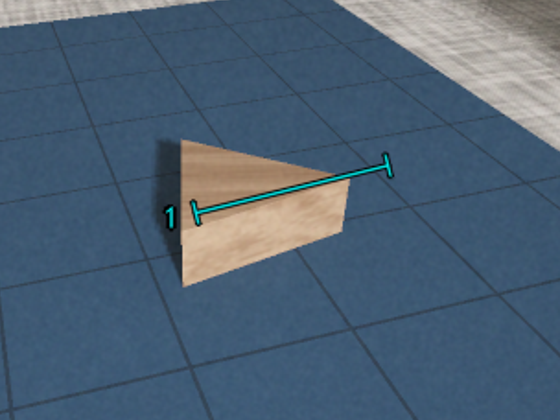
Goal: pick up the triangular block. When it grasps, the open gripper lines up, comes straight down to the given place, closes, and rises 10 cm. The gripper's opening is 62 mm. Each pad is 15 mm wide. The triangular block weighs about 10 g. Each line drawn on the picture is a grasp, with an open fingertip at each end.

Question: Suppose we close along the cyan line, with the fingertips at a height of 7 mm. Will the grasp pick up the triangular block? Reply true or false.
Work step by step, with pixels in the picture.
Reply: Open fingertips: (195, 212) and (388, 165)
Way in: a finger hits the triangular block at (184, 199).
Answer: false
